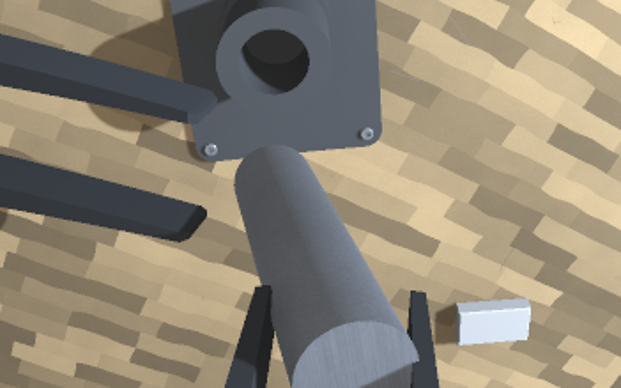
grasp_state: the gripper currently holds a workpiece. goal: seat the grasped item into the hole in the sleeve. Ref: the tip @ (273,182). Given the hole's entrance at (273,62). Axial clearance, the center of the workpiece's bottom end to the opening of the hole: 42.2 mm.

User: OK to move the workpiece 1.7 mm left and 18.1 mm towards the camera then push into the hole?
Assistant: Not yet. Swing the workpiece's back end 9° left and 10° away from the camera, pivoting on its tip. Then make that move, and guide it straight in.
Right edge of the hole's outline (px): (309,64)
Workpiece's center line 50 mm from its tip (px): (307,262)
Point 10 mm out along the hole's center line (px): (273,73)
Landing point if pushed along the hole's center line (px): (276,117)
